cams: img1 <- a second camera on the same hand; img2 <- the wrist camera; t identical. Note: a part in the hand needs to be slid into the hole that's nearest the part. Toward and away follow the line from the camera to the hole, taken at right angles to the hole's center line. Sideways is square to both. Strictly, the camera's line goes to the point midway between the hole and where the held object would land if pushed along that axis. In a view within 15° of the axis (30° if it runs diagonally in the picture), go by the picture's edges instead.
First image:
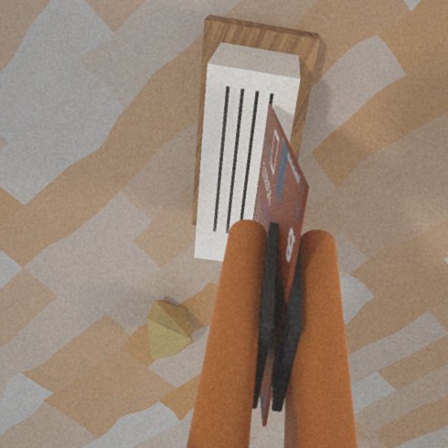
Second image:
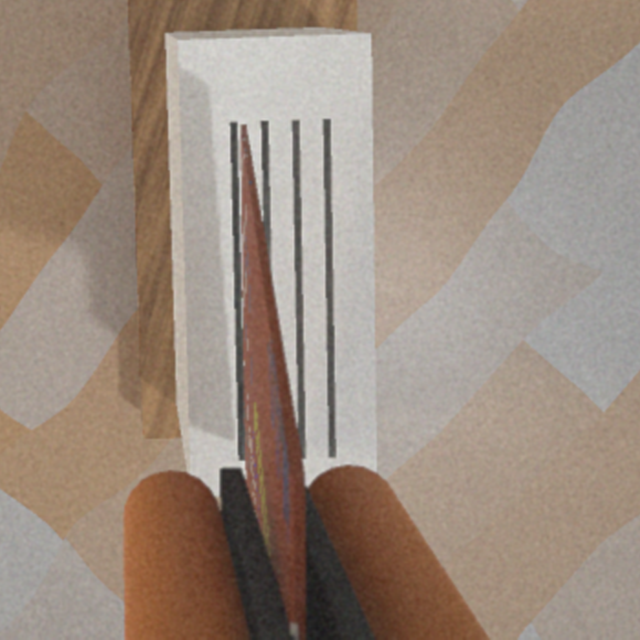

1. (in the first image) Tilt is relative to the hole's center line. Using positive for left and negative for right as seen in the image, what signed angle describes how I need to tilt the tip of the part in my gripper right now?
-5°
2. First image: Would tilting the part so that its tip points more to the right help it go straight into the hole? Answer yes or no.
yes
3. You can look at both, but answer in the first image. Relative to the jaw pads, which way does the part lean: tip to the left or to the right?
left
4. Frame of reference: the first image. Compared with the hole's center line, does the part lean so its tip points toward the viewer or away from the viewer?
away
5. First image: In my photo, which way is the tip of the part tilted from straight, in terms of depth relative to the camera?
Away from the camera
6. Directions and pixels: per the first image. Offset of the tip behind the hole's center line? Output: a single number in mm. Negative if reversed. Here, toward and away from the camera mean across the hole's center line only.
1
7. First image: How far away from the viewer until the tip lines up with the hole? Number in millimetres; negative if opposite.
-1
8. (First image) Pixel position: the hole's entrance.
(261, 171)
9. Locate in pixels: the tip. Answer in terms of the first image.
(258, 185)
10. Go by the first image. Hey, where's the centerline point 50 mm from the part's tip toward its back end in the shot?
(269, 245)
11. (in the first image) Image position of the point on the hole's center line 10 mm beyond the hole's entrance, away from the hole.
(259, 182)
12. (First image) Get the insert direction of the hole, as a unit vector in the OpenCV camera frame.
[0.01, -0.56, 0.83]
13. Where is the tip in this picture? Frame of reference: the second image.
(245, 300)
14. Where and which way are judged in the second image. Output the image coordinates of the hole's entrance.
(238, 293)
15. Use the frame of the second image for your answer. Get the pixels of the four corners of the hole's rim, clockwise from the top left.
(230, 129), (237, 128), (245, 453), (238, 454)
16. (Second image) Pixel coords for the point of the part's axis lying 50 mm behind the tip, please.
(266, 508)
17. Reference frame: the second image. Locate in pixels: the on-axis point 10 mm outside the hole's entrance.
(246, 313)
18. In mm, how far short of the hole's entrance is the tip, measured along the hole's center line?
9 mm
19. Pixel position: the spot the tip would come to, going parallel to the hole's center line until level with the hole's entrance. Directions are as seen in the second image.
(238, 284)
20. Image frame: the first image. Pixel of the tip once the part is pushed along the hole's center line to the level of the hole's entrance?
(260, 175)
